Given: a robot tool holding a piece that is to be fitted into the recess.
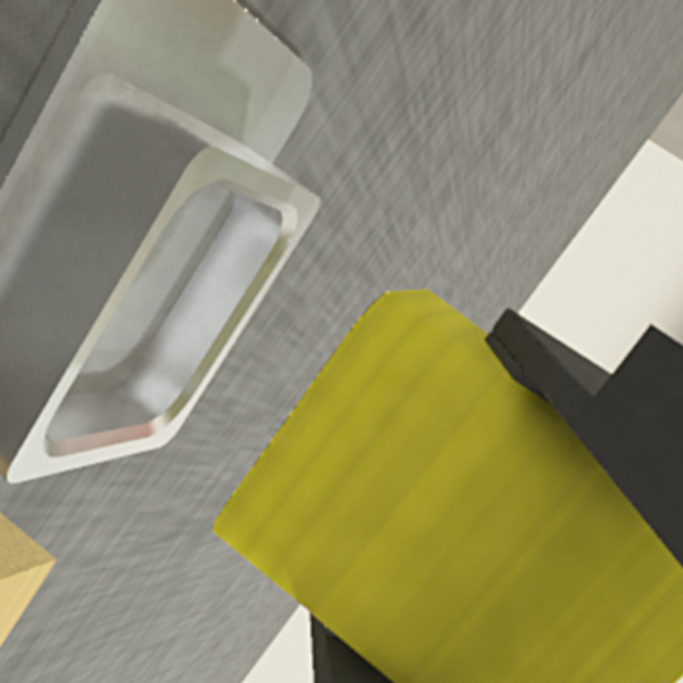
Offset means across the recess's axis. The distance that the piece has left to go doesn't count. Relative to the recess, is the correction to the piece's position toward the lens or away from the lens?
Toward the lens
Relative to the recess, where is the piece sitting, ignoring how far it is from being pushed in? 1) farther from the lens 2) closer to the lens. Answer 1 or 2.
1
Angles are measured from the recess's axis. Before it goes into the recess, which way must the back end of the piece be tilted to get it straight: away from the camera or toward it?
The back end must be tilted 2° toward the camera.
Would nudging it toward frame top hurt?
Yes
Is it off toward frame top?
Yes
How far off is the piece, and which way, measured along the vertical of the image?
4.4 mm toward the top
